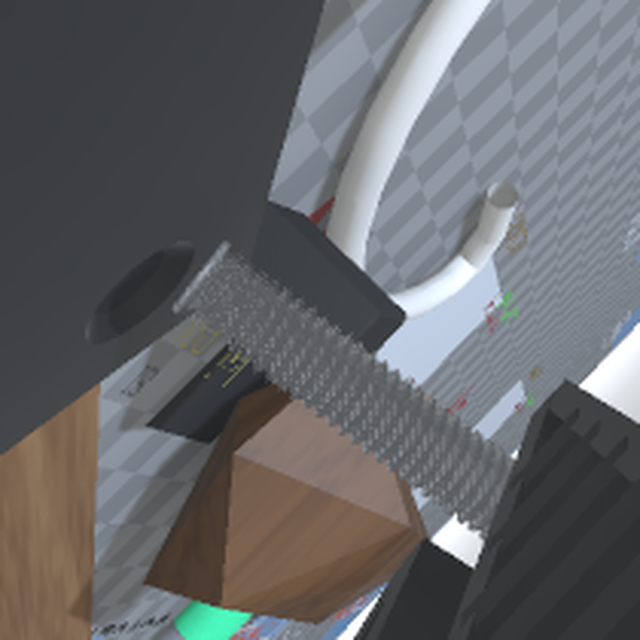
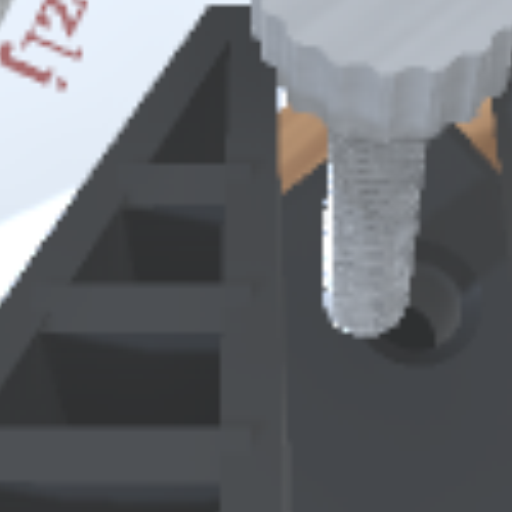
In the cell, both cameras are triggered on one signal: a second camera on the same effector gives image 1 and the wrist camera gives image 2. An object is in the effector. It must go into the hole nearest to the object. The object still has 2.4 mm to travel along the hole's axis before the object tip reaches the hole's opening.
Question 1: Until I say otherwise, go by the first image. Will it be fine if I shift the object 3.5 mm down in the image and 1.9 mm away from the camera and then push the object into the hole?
No. Tilt the object's back end 8° down in the image and 17° towards the camera, pivoting on its tip. Then make that move, and guide it straight in.
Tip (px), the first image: [198, 274]
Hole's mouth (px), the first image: [141, 293]
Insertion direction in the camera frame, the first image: [-0.72, -0.68, 0.15]
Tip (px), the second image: [364, 300]
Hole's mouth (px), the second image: [418, 303]
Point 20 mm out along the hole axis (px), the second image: [446, 249]
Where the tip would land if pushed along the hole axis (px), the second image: [363, 306]
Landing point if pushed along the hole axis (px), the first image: [173, 250]

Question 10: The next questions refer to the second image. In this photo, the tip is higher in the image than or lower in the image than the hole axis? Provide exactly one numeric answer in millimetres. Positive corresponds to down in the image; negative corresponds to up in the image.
0.3
